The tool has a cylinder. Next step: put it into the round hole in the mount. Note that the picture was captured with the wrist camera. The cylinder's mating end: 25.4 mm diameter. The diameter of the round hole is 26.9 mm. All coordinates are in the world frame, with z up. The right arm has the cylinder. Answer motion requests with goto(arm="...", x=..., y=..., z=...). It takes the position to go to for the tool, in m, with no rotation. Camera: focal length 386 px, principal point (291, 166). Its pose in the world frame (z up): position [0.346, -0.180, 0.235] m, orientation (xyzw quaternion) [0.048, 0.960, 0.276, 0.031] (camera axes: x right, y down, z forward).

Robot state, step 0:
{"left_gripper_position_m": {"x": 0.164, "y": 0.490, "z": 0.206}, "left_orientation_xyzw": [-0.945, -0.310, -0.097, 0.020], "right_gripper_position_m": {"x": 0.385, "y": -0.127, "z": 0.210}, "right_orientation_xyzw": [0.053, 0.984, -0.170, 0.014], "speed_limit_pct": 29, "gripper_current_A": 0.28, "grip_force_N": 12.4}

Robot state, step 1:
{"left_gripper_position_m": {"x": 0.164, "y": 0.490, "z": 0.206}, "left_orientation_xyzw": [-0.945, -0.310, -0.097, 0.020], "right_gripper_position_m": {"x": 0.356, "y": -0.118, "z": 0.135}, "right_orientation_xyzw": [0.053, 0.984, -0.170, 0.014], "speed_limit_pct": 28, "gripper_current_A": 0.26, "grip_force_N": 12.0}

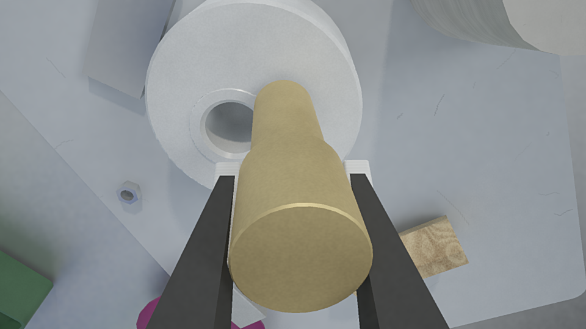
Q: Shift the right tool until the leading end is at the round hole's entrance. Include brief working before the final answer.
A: Now at {"x": 0.356, "y": -0.118, "z": 0.135}
Move by {"x": 0.025, "y": 0.011, "z": -0.005}
x: 0.356 + 0.025 = 0.381
y: -0.118 + 0.011 = -0.107
z: 0.135 - 0.005 = 0.130
Answer: goto(arm="right", x=0.381, y=-0.107, z=0.130)
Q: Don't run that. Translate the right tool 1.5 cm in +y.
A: goto(arm="right", x=0.356, y=-0.103, z=0.135)
